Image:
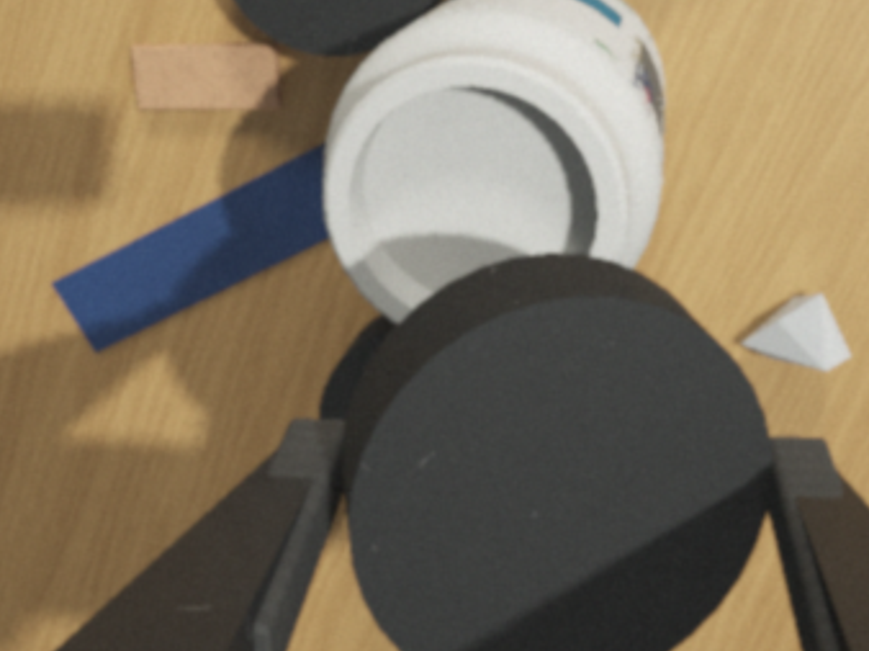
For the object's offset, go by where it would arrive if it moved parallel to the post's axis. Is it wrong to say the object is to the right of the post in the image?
No
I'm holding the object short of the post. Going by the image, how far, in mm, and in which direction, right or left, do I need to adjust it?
22.0 mm, left
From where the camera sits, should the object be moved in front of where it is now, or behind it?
in front
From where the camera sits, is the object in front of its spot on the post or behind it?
behind
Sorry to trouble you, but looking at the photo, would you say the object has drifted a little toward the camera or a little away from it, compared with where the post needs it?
away
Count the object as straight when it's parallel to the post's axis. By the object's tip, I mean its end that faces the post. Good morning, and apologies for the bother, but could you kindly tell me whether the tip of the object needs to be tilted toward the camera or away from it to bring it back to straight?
Toward
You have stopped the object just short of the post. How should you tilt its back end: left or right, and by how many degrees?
Left, 18°
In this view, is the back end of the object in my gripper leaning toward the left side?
No
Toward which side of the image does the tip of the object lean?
Left
